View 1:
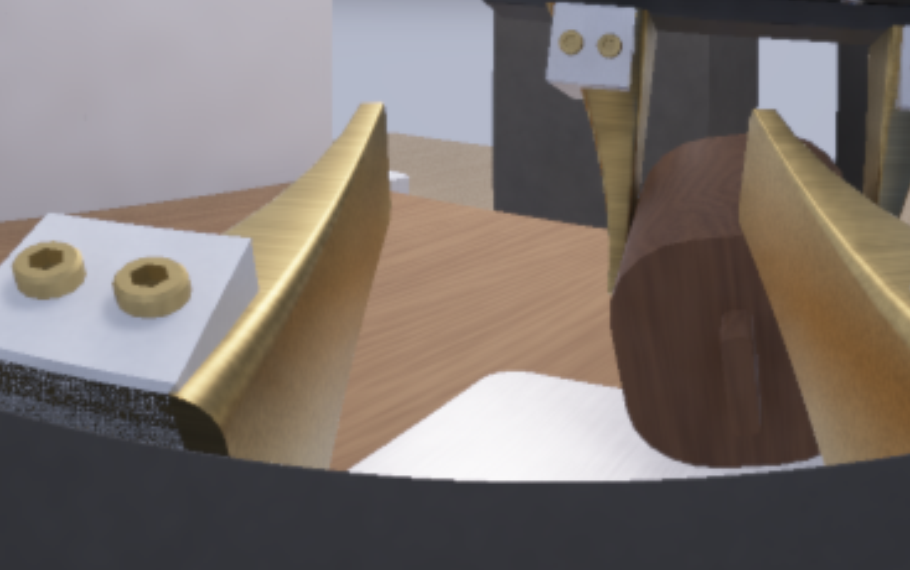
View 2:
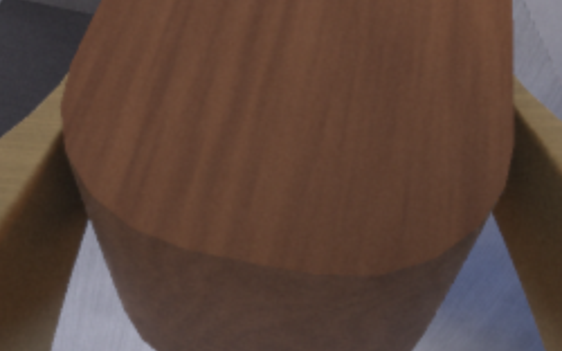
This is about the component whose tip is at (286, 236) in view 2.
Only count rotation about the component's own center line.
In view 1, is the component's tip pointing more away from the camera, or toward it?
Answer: toward
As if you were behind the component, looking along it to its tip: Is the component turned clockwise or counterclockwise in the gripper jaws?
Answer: clockwise
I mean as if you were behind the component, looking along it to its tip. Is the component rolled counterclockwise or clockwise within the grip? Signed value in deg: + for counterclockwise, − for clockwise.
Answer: -11
